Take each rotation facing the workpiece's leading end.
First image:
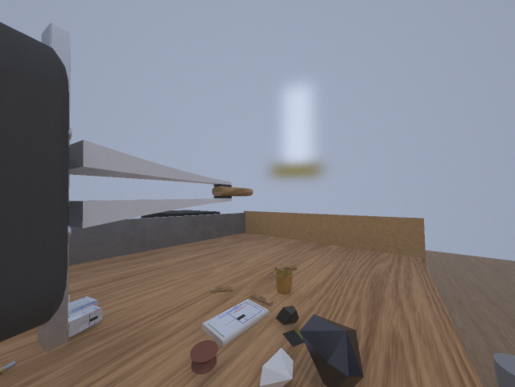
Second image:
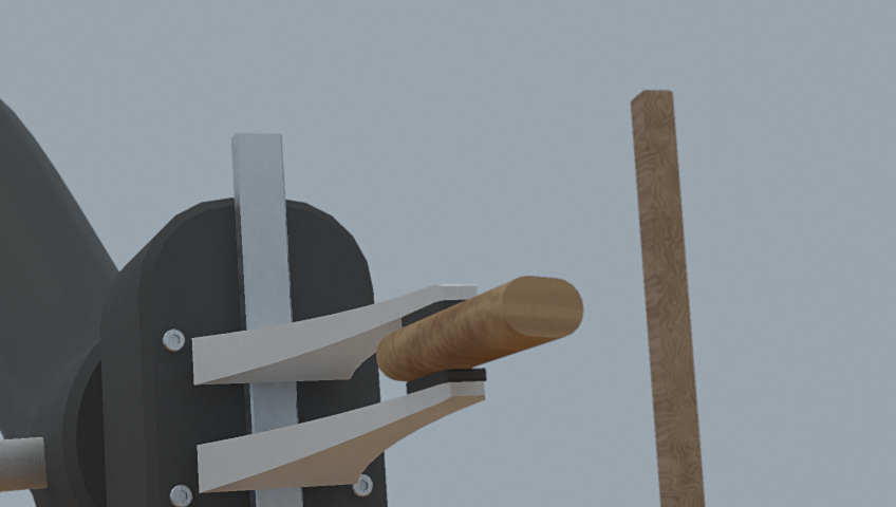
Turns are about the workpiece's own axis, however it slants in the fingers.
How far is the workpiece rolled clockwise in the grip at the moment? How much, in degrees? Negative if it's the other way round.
5
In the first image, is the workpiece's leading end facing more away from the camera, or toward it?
away
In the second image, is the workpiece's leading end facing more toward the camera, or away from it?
toward
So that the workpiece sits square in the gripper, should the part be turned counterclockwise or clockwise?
counterclockwise
